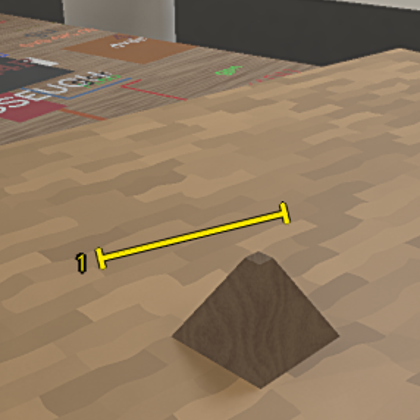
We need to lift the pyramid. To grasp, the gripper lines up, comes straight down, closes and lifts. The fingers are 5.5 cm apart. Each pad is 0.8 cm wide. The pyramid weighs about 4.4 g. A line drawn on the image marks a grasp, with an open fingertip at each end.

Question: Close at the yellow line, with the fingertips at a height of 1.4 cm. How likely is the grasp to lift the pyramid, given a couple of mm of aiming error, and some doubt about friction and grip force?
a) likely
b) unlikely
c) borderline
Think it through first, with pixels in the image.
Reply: Open fingertips: (100, 258) and (284, 213)
Way in: clear.
Between the pads: nothing. They close 1.8 cm to the side of it.
Answer: b
